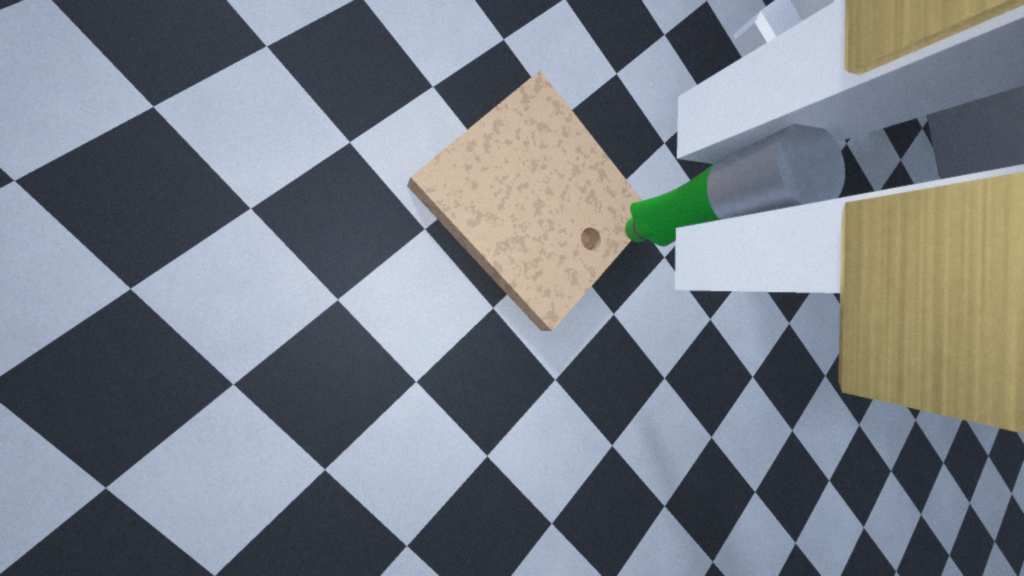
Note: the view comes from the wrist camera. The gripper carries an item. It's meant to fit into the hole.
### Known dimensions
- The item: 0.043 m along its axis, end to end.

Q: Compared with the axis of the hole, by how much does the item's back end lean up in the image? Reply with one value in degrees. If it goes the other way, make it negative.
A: +1
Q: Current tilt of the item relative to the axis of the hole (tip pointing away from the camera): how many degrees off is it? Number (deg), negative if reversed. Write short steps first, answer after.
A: If it were straight, the item would be seen about 40° from end-on
It's seen about 35° from end-on
Its back end leans 40 - 35 = 5° toward the camera, so its tip points away from the camera
So: +5
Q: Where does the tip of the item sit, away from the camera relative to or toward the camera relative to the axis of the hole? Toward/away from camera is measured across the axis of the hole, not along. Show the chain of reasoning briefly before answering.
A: Tip at (635, 229), hole at (591, 238)
Gap along the axis ≈ 22.8 mm
Pushed straight in, it lands at (585, 245)
Its miss has a component of 7.1 px toward the camera
Scale that way ≈ 2.89 px/mm
Offset = 7.1 / 2.89 = 2.5 mm
So: Toward
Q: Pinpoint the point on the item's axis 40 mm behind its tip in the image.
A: (789, 172)
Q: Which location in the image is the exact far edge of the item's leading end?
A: (646, 226)
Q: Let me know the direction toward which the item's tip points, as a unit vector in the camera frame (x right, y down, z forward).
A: [-0.28, 0.08, 0.96]
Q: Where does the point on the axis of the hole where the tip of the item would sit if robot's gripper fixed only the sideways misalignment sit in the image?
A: (641, 221)
